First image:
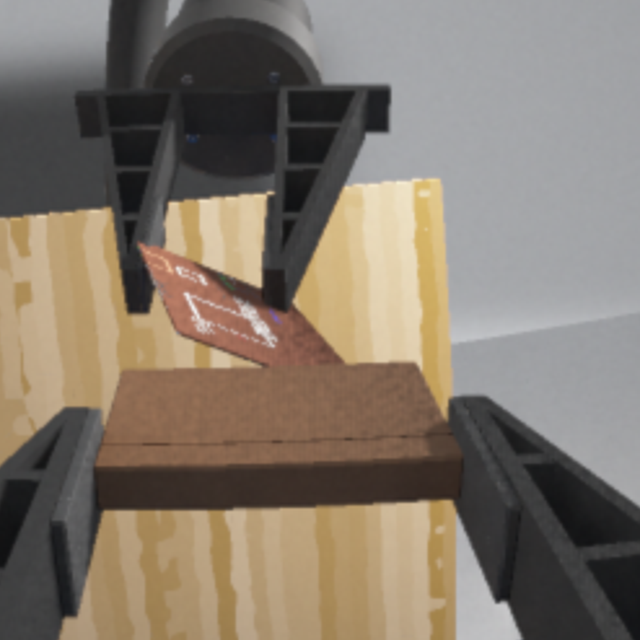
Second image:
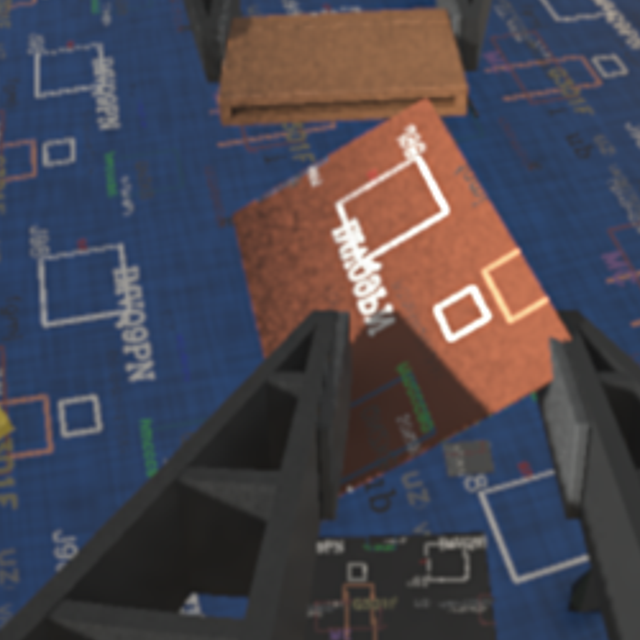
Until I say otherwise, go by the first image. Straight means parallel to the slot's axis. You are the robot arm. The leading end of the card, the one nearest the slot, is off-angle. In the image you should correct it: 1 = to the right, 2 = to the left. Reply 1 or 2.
2
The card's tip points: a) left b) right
b
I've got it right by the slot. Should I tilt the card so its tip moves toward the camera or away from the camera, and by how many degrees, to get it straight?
Tip toward the camera, 2°
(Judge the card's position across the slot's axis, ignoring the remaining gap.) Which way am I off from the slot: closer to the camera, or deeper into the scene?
Deeper into the scene.
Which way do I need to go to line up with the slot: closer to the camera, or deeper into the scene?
Closer to the camera.
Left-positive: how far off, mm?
-4 mm
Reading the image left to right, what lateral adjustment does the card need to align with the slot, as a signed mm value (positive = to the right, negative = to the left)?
-4 mm
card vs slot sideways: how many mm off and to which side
4 mm, right
